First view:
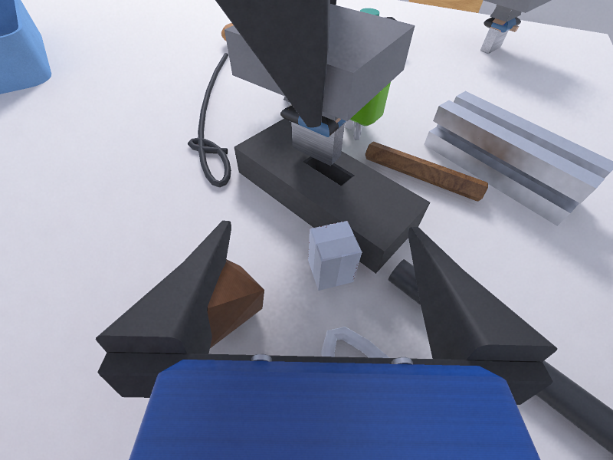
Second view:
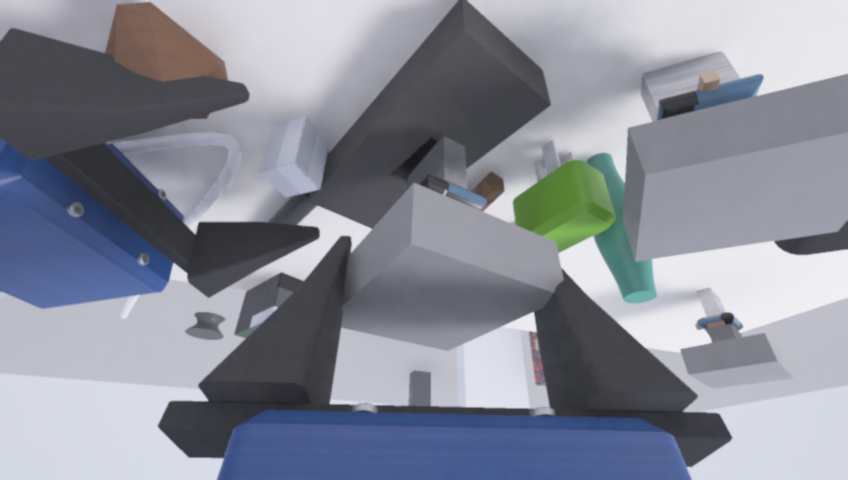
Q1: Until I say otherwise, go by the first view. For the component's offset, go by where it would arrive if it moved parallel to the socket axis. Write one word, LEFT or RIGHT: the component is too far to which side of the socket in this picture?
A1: LEFT
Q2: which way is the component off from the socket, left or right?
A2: left
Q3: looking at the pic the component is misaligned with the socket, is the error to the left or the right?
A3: to the left
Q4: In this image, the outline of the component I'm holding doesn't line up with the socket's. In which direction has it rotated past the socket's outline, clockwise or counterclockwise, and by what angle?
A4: Counterclockwise, 7.4°.
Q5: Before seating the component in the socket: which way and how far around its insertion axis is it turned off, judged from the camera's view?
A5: counterclockwise 7.4°
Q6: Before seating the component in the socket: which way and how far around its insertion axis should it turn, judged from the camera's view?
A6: clockwise 7.4°
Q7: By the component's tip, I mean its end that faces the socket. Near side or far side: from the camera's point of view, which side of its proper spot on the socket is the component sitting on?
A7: Far side
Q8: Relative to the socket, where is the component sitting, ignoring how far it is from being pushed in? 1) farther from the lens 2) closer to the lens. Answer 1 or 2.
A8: 1
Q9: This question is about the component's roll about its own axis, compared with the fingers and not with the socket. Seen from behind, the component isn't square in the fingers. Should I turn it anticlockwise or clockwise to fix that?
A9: anticlockwise
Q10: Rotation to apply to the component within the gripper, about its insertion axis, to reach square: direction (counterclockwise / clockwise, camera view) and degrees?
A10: counterclockwise, 29.2°
